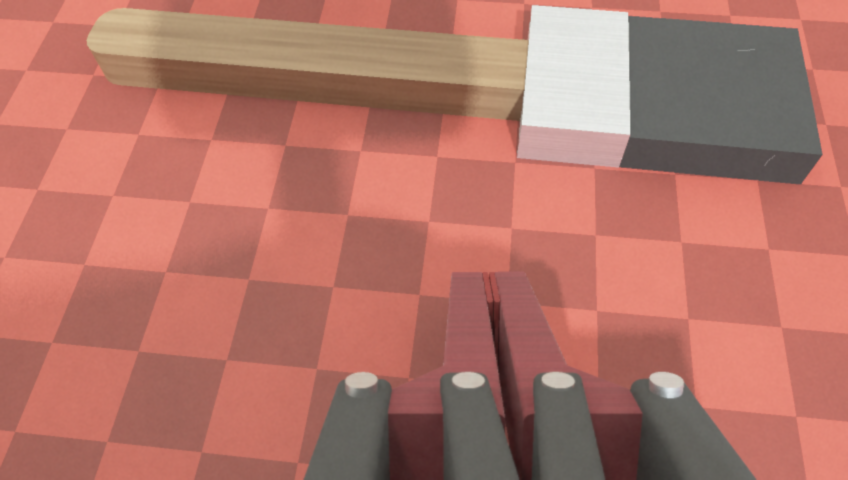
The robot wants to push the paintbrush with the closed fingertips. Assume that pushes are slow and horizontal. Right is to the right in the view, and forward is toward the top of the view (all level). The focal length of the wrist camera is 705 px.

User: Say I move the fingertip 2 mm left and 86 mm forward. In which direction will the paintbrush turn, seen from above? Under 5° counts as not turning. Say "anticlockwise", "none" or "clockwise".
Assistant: clockwise
